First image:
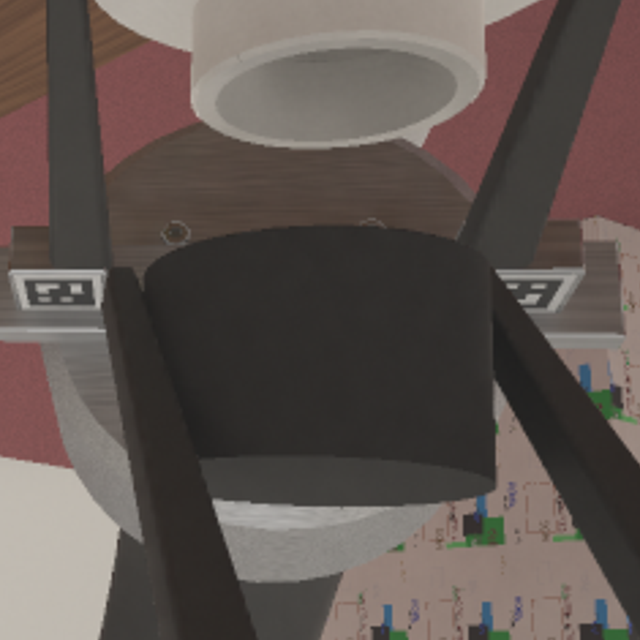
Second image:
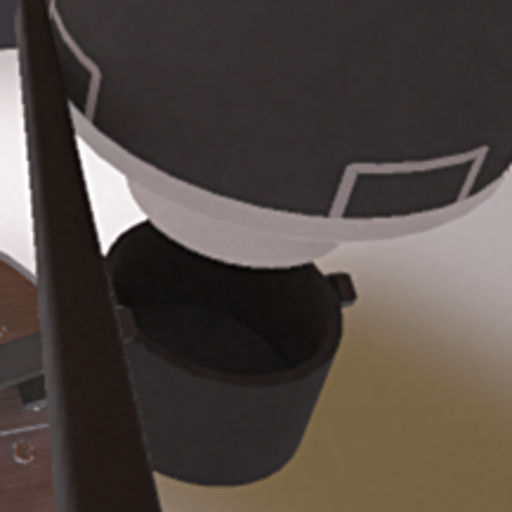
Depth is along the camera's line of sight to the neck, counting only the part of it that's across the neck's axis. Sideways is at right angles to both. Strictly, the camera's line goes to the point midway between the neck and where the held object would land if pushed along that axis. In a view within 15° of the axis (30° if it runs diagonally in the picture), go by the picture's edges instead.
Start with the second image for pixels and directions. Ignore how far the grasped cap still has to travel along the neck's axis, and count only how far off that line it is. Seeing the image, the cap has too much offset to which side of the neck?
The right

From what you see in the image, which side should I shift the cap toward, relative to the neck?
The left

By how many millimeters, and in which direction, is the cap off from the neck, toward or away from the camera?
1 mm away from the camera

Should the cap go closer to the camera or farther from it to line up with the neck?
Closer

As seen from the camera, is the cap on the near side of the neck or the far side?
far
